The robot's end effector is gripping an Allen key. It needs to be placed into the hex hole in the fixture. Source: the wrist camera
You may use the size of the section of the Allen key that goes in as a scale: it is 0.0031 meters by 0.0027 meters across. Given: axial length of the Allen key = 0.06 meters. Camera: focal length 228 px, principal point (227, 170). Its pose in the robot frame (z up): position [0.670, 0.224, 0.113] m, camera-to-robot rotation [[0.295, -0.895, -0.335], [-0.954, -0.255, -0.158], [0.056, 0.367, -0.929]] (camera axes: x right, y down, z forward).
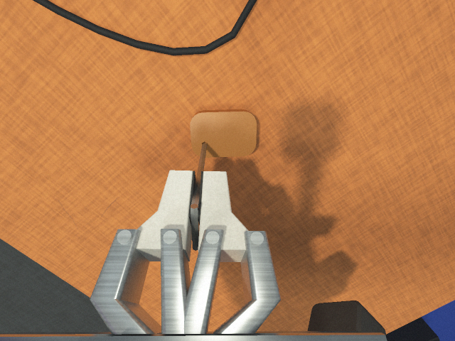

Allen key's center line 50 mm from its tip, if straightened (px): (199, 179)
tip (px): (204, 145)
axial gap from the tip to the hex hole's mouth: 1.8 mm
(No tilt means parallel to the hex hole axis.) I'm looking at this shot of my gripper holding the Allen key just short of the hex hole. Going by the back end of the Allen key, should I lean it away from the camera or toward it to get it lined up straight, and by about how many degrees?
Toward the camera, 9°
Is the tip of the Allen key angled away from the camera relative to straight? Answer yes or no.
no
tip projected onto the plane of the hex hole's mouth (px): (204, 144)
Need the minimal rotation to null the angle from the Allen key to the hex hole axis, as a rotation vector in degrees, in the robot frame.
[-1, 9, 0]
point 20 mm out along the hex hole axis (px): (203, 154)
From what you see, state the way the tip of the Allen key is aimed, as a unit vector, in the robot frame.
[0.15, 0.01, -0.99]
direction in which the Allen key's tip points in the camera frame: [-0.02, -0.50, 0.86]
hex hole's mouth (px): (204, 144)
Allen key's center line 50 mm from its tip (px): (196, 196)
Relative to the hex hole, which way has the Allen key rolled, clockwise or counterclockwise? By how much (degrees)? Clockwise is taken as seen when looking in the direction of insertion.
Hard to tell from this view: probably between 13° clockwise and 34° counterclockwise. I'd look again from closer, or from another side.
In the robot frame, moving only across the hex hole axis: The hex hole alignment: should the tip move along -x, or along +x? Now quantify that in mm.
-x, 0.1 mm
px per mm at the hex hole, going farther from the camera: 1.6
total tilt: 9°
